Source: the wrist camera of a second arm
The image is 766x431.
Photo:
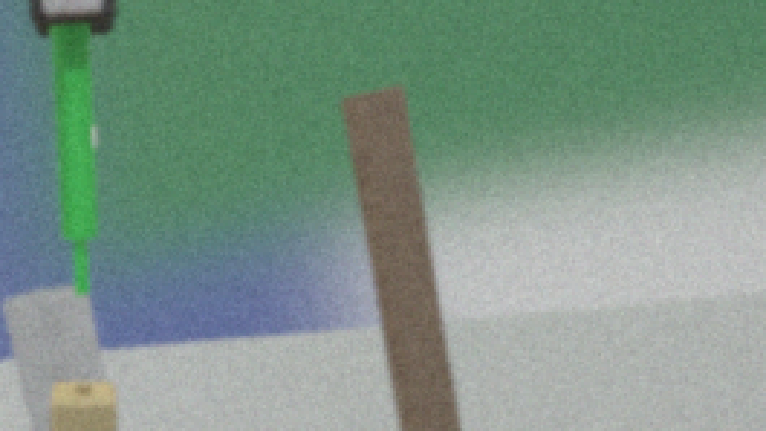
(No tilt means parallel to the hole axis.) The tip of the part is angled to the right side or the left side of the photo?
It is angled to the right side.
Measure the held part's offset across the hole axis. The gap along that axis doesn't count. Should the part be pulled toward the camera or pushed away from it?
pulled
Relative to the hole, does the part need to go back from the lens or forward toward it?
Forward toward the lens, 5.1 mm.
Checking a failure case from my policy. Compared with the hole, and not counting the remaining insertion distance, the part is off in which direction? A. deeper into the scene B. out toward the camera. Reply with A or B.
A
